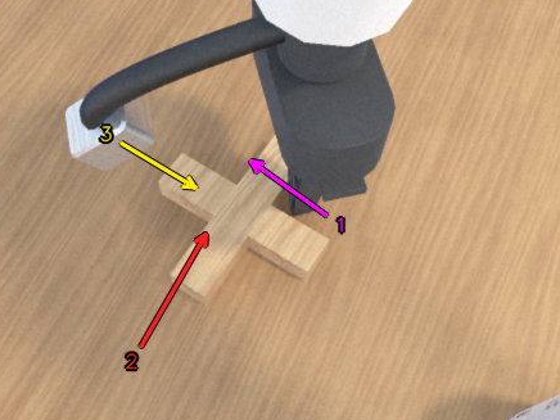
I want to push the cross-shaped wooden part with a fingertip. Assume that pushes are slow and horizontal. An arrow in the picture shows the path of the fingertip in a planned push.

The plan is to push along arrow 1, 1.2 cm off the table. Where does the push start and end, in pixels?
From (326, 215) to (251, 161)

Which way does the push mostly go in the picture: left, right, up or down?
left

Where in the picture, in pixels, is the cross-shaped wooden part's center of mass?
(242, 216)

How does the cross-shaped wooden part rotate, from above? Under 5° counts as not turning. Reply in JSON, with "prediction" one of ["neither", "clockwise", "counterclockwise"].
{"prediction": "counterclockwise"}
